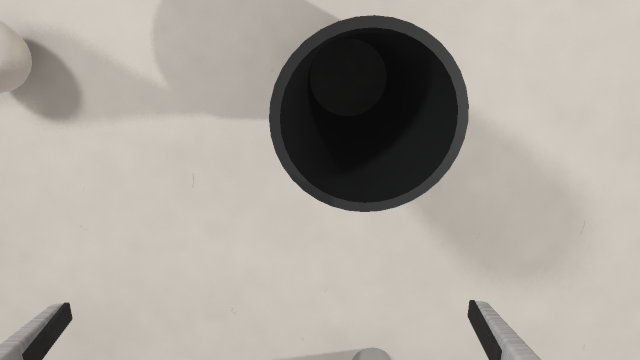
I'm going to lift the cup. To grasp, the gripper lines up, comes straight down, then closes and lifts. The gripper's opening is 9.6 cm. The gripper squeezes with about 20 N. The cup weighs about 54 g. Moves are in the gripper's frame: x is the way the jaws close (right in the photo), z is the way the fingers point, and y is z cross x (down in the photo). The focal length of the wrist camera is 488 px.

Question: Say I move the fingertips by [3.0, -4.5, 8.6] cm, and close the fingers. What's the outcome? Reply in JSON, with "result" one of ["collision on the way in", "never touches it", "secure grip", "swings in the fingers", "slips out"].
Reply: {"result": "secure grip"}

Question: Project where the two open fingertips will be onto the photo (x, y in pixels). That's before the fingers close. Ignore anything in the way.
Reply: [236, 70] and [490, 71]

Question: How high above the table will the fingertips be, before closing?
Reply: 6.3 cm

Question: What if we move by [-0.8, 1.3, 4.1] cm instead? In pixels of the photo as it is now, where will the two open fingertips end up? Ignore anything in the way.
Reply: [111, 268] and [402, 267]
